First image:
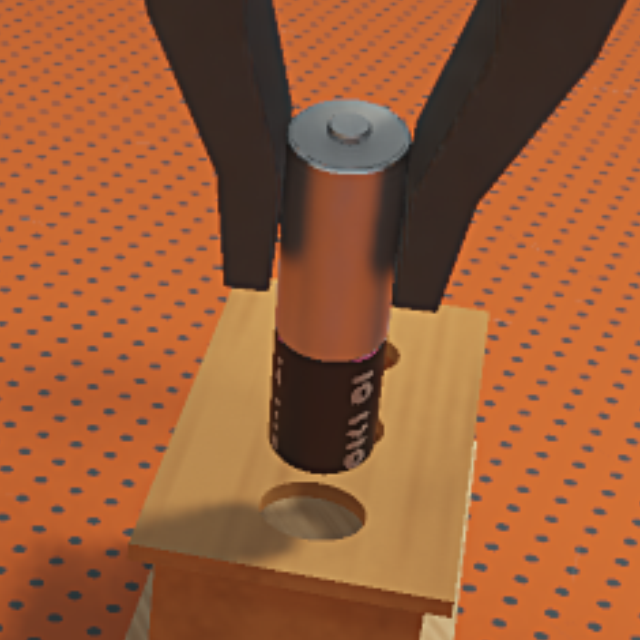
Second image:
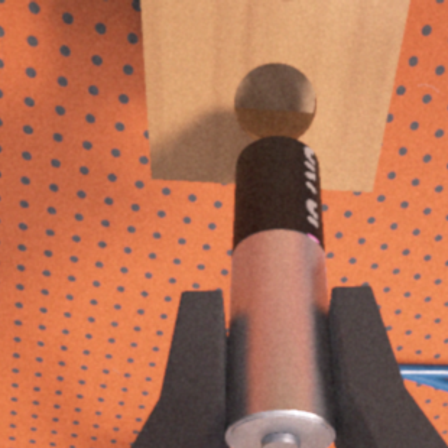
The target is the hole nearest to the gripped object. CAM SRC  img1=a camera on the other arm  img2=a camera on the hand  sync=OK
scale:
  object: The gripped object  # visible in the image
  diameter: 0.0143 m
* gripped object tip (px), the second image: (277, 168)
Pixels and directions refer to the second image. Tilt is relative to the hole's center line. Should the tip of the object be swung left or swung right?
It should be swung left.
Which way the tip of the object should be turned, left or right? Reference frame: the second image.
It should be turned to the left.
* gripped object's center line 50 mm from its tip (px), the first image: (348, 133)
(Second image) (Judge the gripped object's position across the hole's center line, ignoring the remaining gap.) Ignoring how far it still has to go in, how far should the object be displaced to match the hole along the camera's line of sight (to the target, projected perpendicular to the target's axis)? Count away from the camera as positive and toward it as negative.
-5.0 mm
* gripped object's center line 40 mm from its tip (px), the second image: (279, 371)
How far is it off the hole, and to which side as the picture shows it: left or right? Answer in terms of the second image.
0.7 mm to the left
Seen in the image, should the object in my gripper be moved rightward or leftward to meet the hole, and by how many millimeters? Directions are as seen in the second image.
Rightward, 0.7 mm
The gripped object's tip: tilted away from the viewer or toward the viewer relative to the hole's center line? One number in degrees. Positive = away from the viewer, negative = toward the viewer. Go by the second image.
-15
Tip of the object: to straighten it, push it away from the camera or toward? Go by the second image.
Away
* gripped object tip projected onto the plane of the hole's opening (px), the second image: (274, 132)
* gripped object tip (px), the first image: (321, 437)
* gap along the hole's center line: 15.0 mm
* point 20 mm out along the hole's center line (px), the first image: (329, 387)
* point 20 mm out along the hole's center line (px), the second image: (280, 153)
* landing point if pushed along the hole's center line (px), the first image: (309, 529)
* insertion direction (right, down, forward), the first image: [-0.05, 0.86, 0.52]
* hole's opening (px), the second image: (275, 106)
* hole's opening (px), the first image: (312, 510)
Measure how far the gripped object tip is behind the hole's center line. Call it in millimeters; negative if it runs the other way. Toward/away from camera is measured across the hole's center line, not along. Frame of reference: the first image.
-5.0
